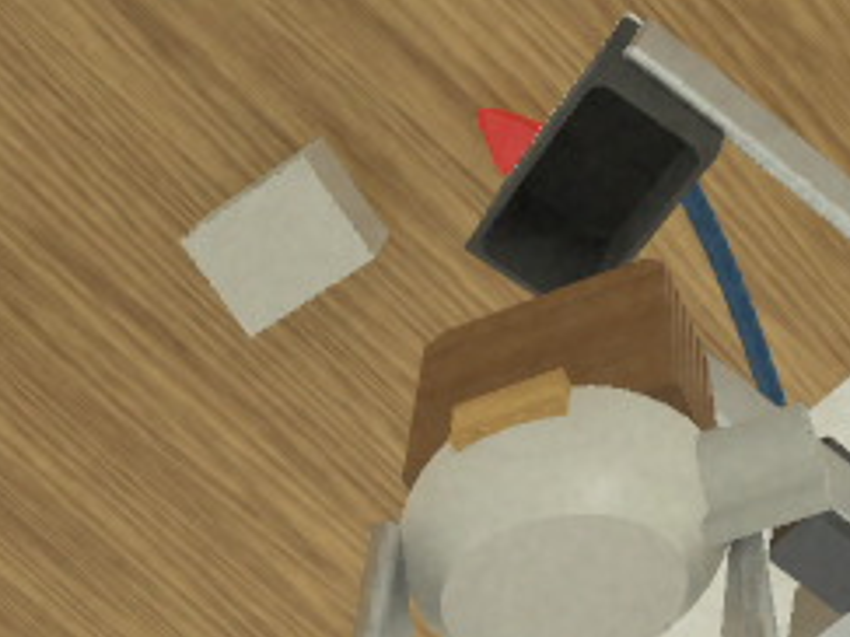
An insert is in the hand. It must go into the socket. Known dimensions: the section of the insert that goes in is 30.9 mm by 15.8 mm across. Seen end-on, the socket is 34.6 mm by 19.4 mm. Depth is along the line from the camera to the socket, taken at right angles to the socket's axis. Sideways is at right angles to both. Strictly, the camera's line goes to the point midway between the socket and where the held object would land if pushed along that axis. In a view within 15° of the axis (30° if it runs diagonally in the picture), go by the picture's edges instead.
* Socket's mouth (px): (586, 202)
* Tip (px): (566, 340)
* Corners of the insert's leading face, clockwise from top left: (440, 332), (650, 256), (690, 349), (488, 419)
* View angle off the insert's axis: 31 degrees
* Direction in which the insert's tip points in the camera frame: [0.00, -0.63, 0.78]
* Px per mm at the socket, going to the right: 6.7
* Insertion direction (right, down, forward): [0.19, -0.60, 0.78]
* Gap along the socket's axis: 44 mm
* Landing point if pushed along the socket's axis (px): (626, 195)
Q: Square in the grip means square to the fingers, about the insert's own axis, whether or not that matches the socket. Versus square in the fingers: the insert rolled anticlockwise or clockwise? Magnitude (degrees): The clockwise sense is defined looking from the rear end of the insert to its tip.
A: Anticlockwise, 23 degrees
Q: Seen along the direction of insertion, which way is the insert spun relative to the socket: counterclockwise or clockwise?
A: It's spun clockwise.
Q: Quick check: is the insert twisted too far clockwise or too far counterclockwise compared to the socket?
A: clockwise
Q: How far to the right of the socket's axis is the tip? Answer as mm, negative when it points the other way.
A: 5
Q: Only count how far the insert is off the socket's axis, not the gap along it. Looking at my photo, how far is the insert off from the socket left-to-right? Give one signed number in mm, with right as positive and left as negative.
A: +5 mm
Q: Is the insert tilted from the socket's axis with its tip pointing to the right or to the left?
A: Left
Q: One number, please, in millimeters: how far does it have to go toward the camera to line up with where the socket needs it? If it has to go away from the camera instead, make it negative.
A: -4 mm
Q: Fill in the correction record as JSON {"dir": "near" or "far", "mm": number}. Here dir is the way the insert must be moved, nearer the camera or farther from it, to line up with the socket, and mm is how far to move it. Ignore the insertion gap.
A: {"dir": "far", "mm": 4}
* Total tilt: 11 degrees
